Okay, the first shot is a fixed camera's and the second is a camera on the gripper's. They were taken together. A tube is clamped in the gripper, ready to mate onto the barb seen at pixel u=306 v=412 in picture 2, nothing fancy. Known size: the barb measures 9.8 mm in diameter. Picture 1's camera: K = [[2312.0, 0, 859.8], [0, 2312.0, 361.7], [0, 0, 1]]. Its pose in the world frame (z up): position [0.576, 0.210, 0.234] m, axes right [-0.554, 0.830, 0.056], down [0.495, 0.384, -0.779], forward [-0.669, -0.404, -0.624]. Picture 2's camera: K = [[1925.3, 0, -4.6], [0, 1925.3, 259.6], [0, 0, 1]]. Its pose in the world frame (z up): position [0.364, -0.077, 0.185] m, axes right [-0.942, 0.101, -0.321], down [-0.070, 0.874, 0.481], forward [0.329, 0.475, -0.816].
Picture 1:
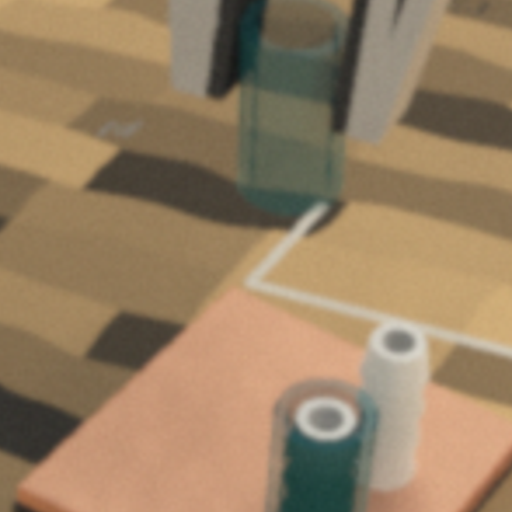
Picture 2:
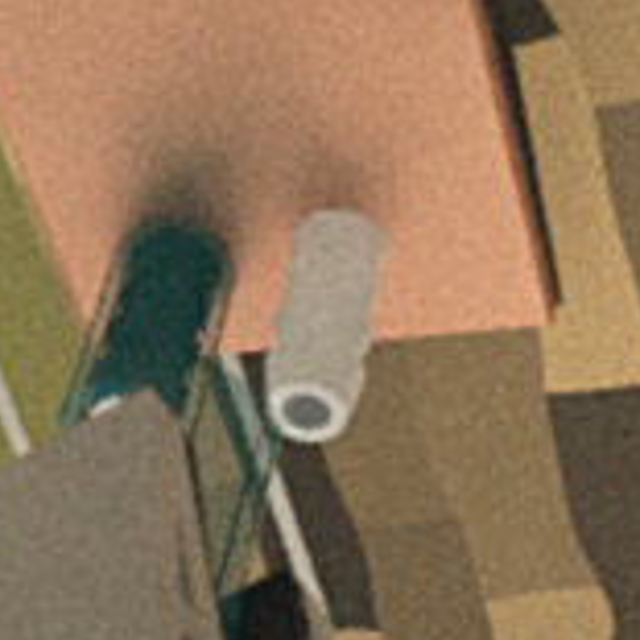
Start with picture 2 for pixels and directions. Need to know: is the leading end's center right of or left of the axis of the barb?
Left
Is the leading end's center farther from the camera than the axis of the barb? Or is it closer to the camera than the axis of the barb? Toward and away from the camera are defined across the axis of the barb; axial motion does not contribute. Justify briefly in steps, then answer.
Picture 2: leading end at [201, 422], barb at [306, 412]
Picture 1: leading end at [290, 184], barb at [398, 341]
Let g be the gap along the axis, d the offset away from picture 2's camera, and s the offset to the right in picture 2
s ≈ -8.8 mm
In picture 2 it looks 2.7 mm out along the axis: 0.71 g + 0.7 d + 0.02 s = 2.7
In picture 1 it looks 19.0 mm out along the axis: 0.72 g - 0.53 d + 0.44 s = 19.0
Solving: g = 19.9 mm, d = -16.1 mm
Final answer: Closer
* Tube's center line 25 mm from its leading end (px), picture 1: [296, 32]
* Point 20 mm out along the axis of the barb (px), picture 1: [413, 233]
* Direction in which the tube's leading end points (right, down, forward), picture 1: [-0.20, 0.72, 0.67]
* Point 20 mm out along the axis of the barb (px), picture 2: [273, 569]
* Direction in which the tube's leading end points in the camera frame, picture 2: [0.29, -0.62, 0.73]
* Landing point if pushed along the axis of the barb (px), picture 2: [241, 270]
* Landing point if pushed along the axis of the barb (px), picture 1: [280, 292]
